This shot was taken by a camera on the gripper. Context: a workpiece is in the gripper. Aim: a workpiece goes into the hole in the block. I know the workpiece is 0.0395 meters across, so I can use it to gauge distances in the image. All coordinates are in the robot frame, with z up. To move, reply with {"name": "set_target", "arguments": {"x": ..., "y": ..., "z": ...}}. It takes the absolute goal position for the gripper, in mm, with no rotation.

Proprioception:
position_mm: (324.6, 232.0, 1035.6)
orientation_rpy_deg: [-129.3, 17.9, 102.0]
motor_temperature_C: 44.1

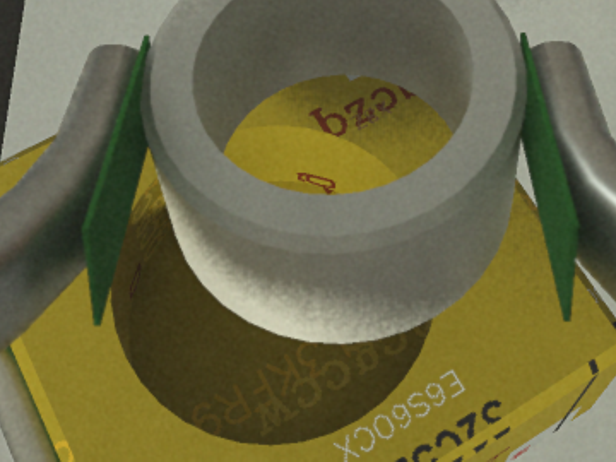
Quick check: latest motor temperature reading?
44.1 C
